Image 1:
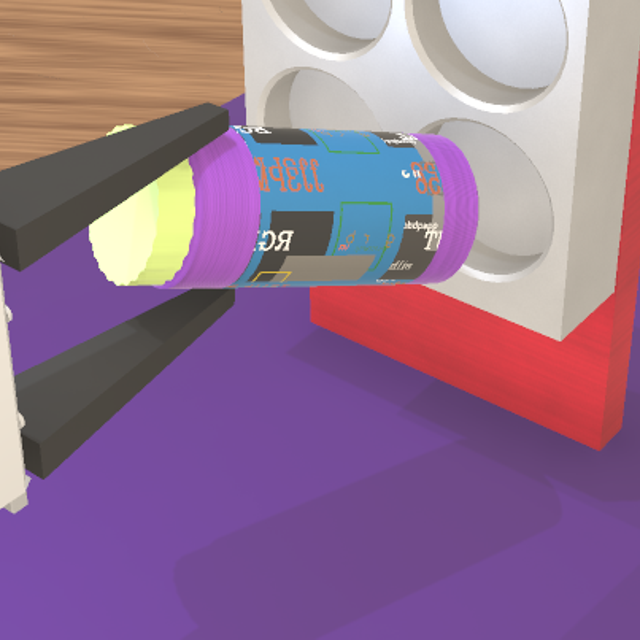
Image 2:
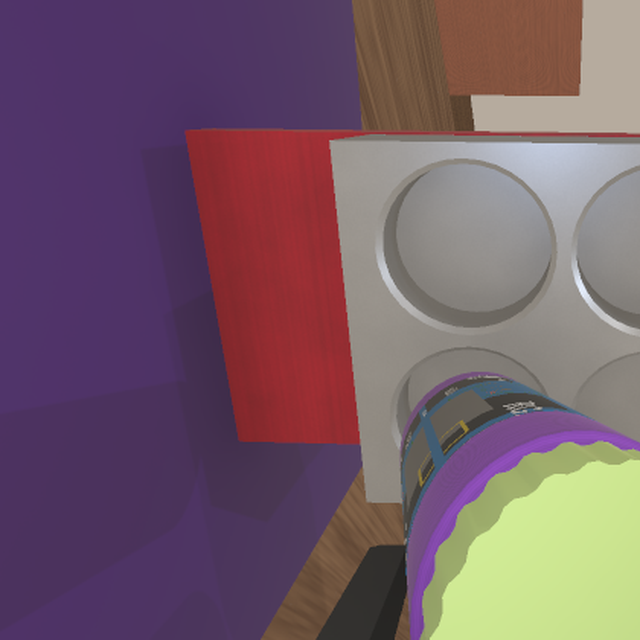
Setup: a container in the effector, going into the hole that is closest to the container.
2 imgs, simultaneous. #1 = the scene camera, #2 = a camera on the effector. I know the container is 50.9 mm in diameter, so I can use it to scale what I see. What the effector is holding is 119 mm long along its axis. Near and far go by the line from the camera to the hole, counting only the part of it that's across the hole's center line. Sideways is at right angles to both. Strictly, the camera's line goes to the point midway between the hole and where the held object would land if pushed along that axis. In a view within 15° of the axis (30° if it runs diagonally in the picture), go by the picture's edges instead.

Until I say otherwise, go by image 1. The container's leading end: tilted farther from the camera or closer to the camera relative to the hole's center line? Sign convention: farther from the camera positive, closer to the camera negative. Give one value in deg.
-1.0
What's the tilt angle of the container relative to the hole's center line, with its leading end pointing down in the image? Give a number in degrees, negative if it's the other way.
28.4
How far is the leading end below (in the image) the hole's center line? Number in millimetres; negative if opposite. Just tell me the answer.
-6.1
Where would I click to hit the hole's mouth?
(474, 201)
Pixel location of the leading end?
(434, 209)
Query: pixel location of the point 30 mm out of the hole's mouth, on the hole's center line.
(426, 238)
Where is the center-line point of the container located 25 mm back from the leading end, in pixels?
(375, 208)
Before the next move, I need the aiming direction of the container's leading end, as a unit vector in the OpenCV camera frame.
[0.85, 0.02, 0.53]
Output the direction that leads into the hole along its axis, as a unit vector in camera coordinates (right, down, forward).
[0.64, -0.40, 0.66]
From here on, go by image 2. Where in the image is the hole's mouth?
(472, 422)
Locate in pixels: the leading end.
(476, 446)
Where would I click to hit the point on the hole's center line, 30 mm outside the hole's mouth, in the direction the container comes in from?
(456, 475)
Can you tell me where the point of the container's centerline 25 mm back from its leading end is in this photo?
(489, 465)
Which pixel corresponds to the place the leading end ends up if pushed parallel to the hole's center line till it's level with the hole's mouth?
(485, 414)
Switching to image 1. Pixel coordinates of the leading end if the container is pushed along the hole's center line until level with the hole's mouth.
(466, 185)
